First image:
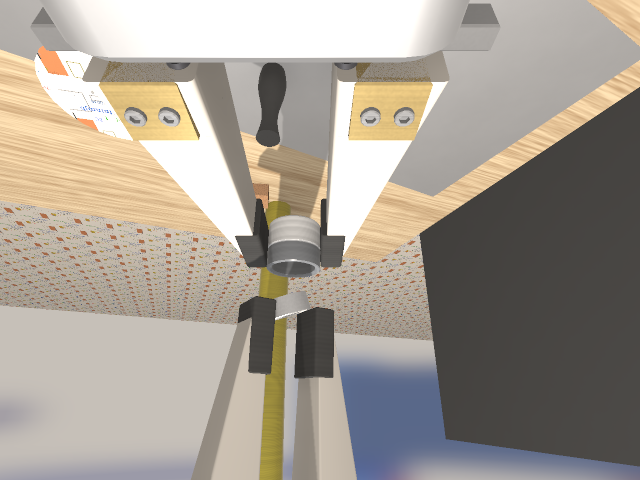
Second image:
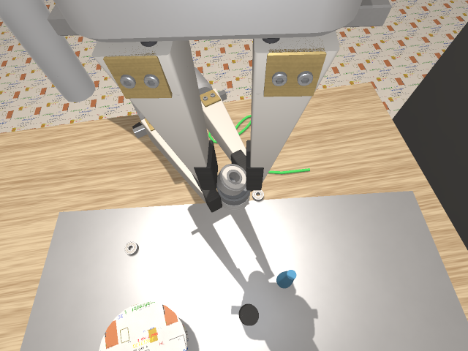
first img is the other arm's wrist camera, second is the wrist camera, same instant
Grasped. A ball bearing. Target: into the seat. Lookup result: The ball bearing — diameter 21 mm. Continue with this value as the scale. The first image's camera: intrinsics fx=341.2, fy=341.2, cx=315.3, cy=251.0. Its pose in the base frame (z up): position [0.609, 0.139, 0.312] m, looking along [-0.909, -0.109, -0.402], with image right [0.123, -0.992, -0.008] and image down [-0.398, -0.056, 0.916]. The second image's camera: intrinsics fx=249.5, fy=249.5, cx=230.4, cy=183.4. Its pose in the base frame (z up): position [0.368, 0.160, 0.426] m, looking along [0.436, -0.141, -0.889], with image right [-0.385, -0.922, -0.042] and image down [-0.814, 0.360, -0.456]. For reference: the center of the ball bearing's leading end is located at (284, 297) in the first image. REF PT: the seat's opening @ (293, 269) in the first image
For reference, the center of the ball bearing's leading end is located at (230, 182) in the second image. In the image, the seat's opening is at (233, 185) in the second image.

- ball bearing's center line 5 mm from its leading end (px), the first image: (287, 307)
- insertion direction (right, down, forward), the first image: [0.01, -0.93, 0.38]
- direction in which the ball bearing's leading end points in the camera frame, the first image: [-0.30, -0.93, 0.20]
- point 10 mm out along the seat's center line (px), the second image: (233, 179)
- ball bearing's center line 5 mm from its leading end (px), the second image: (232, 179)
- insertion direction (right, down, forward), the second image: [0.03, 0.44, 0.90]
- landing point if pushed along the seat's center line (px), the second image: (231, 190)
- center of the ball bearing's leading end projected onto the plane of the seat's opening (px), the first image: (286, 271)
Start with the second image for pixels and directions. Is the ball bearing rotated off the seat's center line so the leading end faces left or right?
left
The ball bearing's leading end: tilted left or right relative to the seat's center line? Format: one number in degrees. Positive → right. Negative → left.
-20
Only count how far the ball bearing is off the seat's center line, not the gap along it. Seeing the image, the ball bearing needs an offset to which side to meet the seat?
The right
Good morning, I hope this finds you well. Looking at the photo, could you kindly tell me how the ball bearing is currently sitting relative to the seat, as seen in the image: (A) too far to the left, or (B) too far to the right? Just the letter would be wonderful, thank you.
A
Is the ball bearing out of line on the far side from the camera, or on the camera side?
On the camera side, 3.9 mm.
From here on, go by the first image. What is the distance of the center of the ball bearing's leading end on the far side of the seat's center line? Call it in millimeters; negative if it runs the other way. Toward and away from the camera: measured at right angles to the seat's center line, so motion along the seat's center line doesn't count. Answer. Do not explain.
+2.8
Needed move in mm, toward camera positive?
2.8 mm
